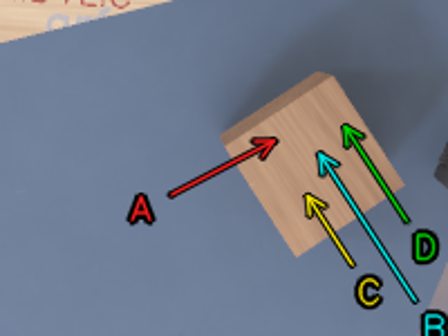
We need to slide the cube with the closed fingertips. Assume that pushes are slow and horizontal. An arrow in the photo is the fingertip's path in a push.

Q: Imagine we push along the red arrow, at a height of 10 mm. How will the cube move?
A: It slides, and turns clockwise by about 30° (seen from above).

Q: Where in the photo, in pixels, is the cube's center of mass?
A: (307, 159)

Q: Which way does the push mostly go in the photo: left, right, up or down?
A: right

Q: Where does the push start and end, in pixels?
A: From (170, 194) to (274, 140)
